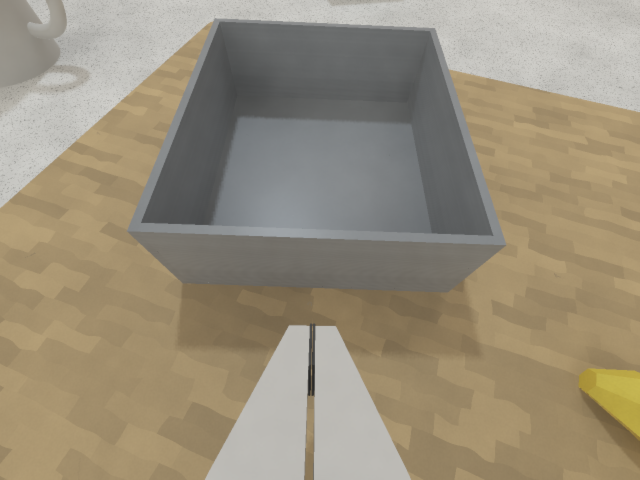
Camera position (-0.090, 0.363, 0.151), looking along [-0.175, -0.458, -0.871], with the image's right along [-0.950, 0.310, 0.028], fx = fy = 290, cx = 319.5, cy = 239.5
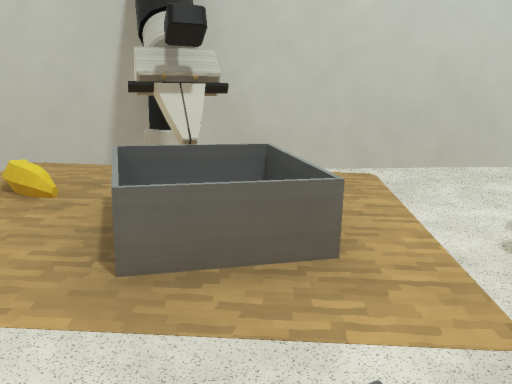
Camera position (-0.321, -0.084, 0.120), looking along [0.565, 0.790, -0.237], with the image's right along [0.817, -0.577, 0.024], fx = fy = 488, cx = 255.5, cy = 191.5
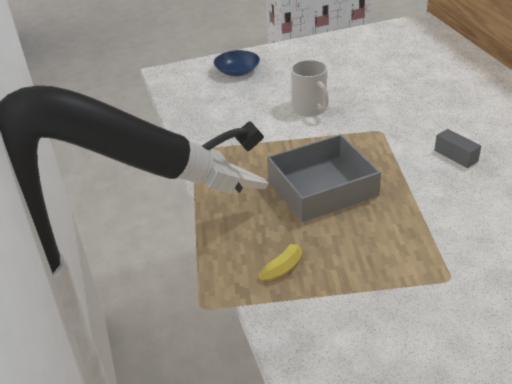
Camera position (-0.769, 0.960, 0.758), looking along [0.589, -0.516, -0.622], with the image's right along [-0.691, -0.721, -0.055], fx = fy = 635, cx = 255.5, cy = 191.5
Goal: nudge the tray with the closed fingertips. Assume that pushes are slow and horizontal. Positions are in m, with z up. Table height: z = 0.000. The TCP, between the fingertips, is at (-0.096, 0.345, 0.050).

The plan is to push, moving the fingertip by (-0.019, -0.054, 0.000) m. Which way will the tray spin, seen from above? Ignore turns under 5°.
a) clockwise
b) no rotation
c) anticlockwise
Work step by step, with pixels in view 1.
The push goes from (312, 338) to (317, 200).
In view 1, it goes mostly up.
The center of mass is at (320, 153). Projected to the push's height, it's at (322, 109).
The push's line passes through the center of mass.
Pushing up, through the center of mass, slides it with almost no turn.
Answer: b

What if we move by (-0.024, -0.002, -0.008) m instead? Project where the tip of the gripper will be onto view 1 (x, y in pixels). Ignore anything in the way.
(371, 316)

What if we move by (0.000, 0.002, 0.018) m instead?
(314, 333)
